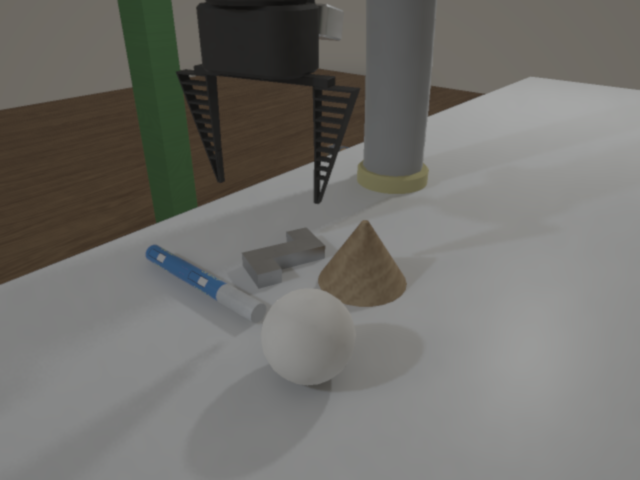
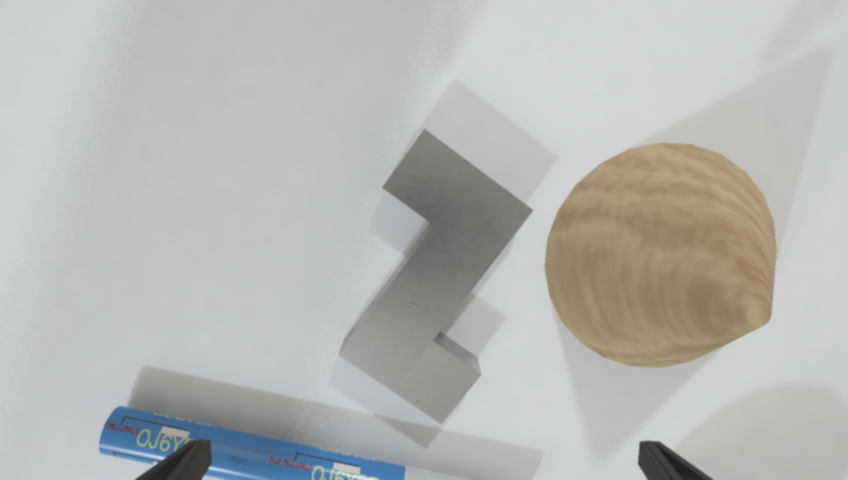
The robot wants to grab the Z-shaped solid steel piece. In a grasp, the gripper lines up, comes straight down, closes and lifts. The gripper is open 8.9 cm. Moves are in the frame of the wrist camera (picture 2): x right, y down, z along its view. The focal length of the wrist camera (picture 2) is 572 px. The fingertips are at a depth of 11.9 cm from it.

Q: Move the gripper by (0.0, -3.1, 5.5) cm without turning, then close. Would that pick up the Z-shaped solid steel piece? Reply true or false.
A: false

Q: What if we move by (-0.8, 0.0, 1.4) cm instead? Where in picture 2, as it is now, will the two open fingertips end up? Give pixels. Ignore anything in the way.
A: (201, 428) and (582, 429)

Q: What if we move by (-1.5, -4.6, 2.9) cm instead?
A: (195, 231) and (537, 232)
